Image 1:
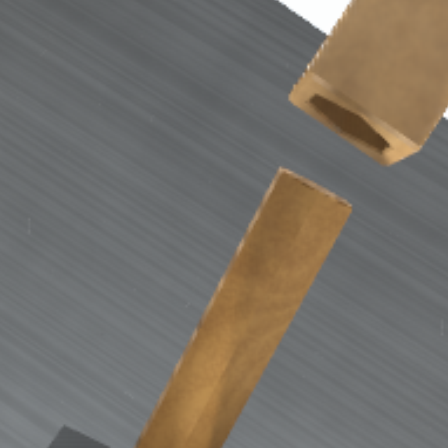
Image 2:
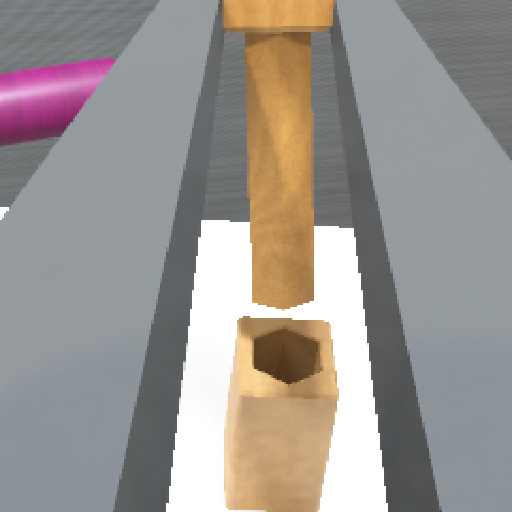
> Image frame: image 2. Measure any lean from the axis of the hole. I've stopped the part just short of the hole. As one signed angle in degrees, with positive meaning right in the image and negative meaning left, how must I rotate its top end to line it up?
8.3°
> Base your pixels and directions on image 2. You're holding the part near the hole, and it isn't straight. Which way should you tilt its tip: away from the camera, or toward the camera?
away
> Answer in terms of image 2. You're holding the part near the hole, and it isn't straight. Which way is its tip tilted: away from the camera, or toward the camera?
toward
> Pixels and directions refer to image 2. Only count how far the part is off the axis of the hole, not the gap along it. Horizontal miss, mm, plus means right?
-2 mm
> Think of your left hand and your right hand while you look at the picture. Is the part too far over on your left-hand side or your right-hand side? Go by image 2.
It's too far over on the left-hand side.
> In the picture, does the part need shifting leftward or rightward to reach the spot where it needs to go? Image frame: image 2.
It needs shifting rightward.
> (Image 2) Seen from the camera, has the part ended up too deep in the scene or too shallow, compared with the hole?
Too deep
